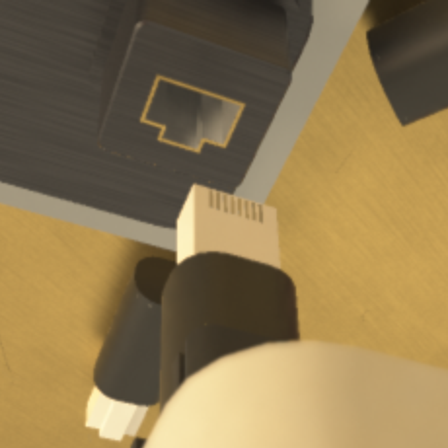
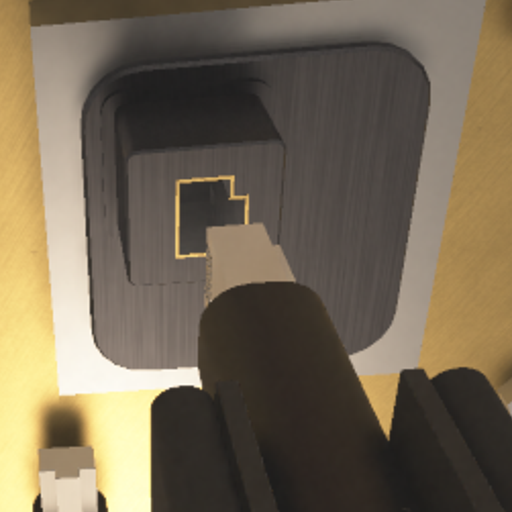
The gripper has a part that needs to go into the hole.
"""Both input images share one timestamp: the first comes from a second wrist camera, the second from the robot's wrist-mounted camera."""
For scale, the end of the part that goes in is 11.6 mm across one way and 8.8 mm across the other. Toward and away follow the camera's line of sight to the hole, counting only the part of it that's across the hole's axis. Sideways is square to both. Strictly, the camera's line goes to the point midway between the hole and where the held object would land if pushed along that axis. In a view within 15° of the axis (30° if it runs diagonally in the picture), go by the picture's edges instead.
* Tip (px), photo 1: [226, 213]
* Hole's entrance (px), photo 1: [192, 112]
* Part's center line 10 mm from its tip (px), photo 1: [228, 265]
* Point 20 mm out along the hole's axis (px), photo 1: [192, 206]
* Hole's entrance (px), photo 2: [204, 217]
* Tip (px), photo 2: [232, 264]
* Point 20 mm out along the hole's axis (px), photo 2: [231, 299]
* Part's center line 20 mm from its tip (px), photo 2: [269, 368]
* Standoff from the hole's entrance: 19 mm
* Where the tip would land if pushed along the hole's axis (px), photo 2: [205, 188]
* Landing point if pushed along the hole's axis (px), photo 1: [223, 123]

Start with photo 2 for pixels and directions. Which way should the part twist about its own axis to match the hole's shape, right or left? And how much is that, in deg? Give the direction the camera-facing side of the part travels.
0°

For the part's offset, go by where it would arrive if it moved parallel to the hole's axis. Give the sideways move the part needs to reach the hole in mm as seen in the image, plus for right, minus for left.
-2 mm

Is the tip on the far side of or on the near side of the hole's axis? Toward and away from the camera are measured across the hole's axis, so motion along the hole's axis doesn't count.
Near side

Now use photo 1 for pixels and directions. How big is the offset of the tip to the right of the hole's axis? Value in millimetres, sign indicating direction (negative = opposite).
4
